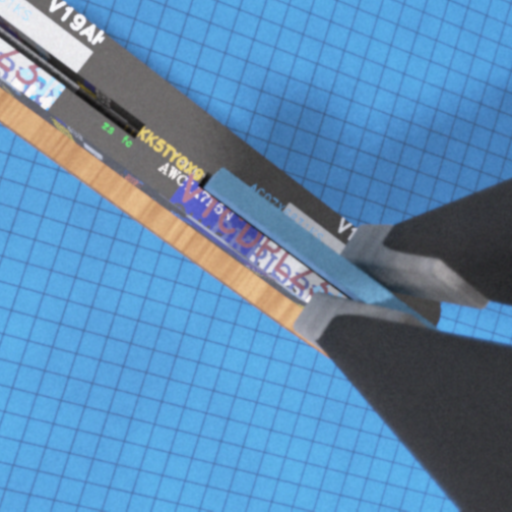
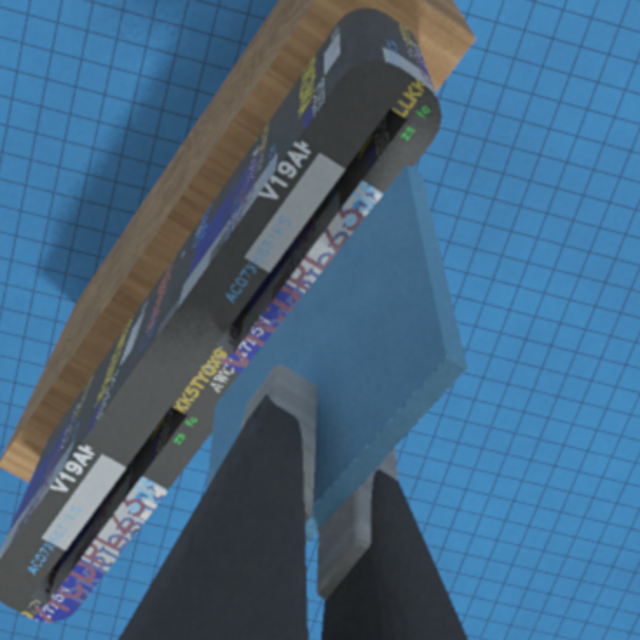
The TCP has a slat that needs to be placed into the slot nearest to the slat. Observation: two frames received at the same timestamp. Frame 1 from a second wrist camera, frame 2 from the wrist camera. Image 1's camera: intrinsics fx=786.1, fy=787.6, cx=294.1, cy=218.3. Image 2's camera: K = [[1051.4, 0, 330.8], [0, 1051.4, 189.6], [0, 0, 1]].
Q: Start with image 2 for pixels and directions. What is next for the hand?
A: Tilt the slat's rear end 6° towards the camera, pivoting on its leading end. Move the slat 1.3 mm left and 1.7 mm towards the camera. Then push it straight in.
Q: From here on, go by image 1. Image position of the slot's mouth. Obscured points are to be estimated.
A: (305, 256)
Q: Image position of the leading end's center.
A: (324, 268)
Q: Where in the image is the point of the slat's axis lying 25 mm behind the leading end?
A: (346, 280)
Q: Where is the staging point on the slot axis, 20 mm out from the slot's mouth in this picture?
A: (327, 261)
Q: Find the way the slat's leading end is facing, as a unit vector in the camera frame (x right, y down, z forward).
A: [-0.13, -0.03, 0.99]
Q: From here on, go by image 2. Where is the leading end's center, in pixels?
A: (313, 295)
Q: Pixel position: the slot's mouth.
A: (308, 236)
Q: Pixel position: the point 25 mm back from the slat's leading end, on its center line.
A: (314, 379)
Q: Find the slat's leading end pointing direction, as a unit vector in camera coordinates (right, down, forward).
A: [-0.03, -0.46, 0.89]
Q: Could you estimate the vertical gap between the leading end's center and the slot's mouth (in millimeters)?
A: 23.1
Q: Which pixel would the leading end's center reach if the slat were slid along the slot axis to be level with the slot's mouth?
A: (314, 244)
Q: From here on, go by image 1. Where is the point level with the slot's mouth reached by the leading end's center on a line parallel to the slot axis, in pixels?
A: (298, 260)
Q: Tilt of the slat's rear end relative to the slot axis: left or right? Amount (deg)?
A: 6° left
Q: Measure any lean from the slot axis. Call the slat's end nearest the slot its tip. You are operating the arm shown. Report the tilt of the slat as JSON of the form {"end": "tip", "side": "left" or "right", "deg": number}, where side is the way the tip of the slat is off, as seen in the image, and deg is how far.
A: {"end": "tip", "side": "right", "deg": 6}
